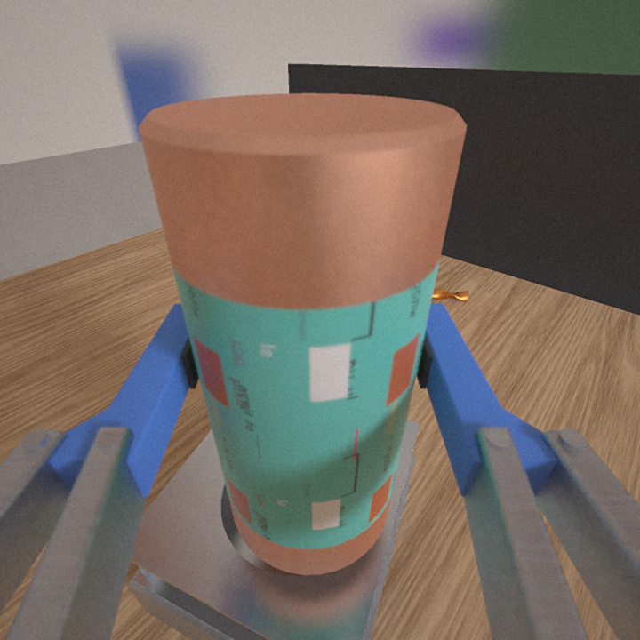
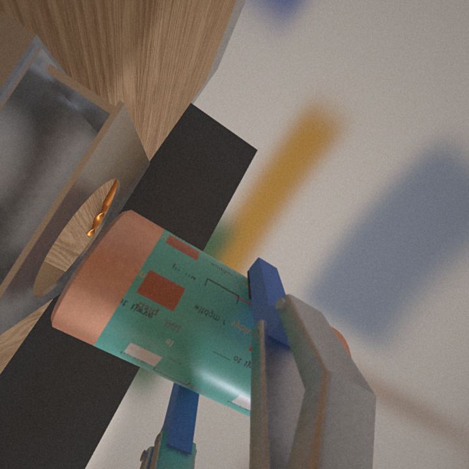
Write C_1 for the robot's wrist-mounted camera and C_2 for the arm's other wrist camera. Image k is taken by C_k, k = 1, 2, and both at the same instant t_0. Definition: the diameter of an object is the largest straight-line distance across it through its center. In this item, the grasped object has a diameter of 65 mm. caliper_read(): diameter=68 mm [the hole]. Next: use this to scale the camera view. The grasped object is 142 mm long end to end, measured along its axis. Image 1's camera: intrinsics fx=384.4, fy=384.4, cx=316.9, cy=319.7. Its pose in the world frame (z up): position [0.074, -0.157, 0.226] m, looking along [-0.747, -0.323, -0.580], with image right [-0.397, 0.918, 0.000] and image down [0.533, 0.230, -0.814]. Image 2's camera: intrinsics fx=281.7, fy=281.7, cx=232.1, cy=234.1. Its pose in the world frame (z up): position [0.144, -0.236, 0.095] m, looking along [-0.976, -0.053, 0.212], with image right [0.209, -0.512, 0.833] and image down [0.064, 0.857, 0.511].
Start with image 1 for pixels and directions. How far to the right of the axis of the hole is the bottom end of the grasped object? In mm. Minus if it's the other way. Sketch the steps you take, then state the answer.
Leading end at (310, 490), hole at (297, 491)
Gap along the axis ≈ 11.7 mm
Pushed straight in, it lands at (311, 505)
Its miss has a component of 13.5 px to the right
Scale that way ≈ 2.25 px/mm
Offset = 13.5 / 2.25 = 6.0 mm
Answer: +6.0
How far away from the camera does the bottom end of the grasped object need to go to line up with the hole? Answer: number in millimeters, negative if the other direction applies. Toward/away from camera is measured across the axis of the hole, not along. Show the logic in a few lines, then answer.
Image 1: leading end at (310, 490), hole at (297, 491)
Image 2: leading end at (92, 263), hole at (82, 236)
Let g be the gap along the axis, d the offset away from image 1's camera, and s the offset to the right in image 1
s ≈ 6.0 mm
In image 1 it looks -0.1 mm out along the axis: 0.51 g + 0.86 d - 0.03 s = -0.1
In image 2 it looks 11.1 mm out along the axis: 0.98 g + 0.16 d + 0.13 s = 11.1
Solving: g = 11.6 mm, d = -6.8 mm
Answer: +6.8
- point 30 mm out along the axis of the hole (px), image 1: (294, 450)
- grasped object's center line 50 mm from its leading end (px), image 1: (309, 409)
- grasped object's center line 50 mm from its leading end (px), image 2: (180, 308)
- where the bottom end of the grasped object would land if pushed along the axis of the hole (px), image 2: (70, 251)
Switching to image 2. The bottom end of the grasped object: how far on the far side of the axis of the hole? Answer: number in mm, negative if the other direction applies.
-1.3
